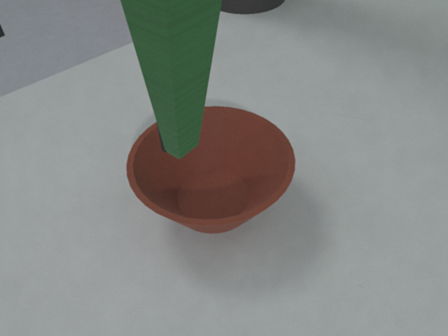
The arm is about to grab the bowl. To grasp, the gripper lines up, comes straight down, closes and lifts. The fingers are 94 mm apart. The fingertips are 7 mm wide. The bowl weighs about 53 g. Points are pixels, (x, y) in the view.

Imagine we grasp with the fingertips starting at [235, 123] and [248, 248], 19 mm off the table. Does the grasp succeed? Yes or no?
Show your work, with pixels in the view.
Way in: clear.
The fingers overlap it by 16 mm from their tips.
Width at the pads: 84 mm
Once gripped, the pads press on it about 20° from head-on.
Weight: about 53 g
Center of mass: [212, 181], 16 mm horizontally from the middle of where it's gripped
The pads can hold that.
Answer: Yes
